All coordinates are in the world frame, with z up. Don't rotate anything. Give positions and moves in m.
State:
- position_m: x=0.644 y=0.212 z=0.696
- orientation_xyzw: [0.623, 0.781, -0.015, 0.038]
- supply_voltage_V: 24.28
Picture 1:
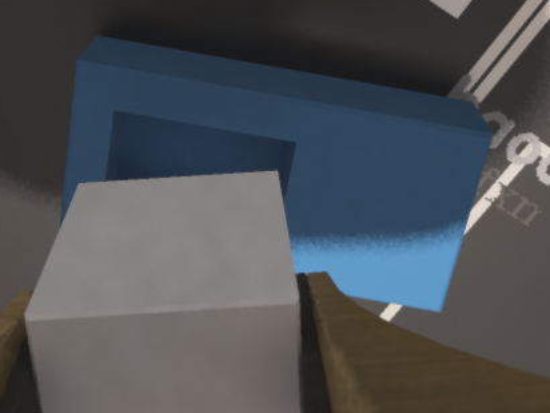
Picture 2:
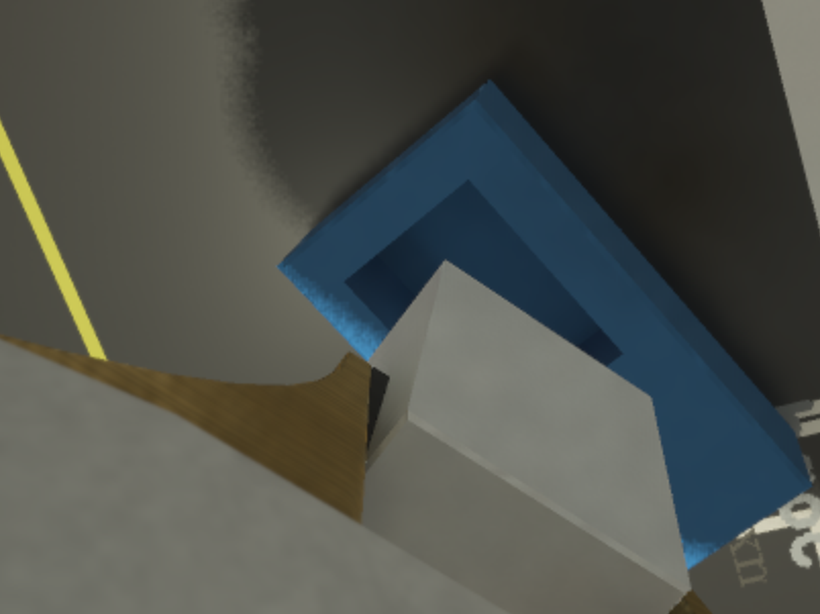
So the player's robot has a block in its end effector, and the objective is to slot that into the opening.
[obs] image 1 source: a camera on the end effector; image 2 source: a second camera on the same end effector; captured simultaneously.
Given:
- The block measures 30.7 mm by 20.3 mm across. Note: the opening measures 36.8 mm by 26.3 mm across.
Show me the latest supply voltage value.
24.28 V
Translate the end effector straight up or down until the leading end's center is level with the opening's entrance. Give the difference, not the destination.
x=0.000 y=0.000 z=-0.032
